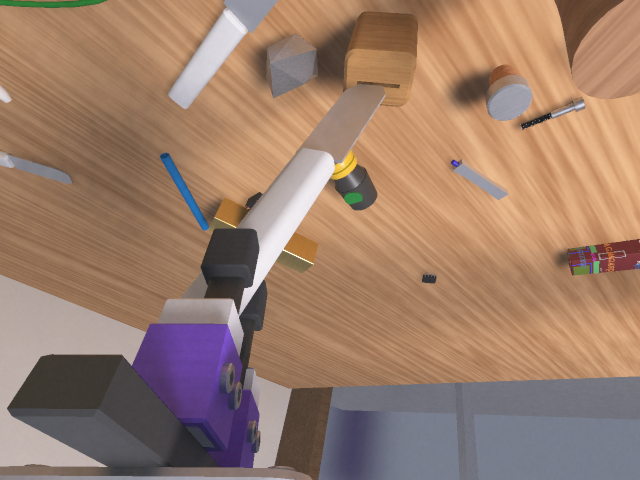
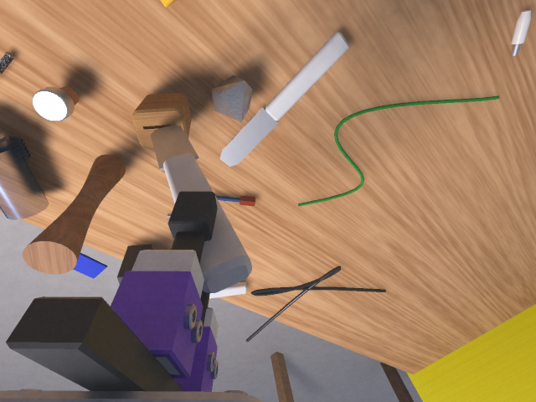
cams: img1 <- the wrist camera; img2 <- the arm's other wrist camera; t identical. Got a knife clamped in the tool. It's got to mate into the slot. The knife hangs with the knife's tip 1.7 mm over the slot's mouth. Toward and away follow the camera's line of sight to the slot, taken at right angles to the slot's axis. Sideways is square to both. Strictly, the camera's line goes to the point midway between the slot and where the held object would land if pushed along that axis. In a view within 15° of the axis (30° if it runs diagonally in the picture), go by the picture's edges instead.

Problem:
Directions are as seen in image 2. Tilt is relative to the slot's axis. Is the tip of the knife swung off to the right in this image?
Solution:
No.
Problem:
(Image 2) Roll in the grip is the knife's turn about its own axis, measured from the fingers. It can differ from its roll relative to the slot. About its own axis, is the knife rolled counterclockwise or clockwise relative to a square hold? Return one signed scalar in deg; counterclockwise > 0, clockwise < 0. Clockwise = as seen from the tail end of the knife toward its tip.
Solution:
4
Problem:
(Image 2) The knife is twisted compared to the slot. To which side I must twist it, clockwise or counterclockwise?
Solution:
Clockwise
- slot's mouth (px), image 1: (378, 84)
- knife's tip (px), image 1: (370, 85)
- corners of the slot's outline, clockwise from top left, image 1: (357, 80), (400, 84), (399, 88), (356, 84)
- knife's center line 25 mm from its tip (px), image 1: (352, 110)
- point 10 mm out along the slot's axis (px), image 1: (376, 94)
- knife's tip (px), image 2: (164, 127)
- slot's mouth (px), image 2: (159, 126)
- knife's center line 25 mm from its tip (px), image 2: (169, 139)
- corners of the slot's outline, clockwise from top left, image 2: (142, 126), (174, 124), (175, 127), (143, 129)
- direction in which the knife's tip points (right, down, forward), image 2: [-0.42, -0.51, 0.75]
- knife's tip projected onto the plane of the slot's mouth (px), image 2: (164, 126)
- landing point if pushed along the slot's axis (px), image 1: (370, 83)
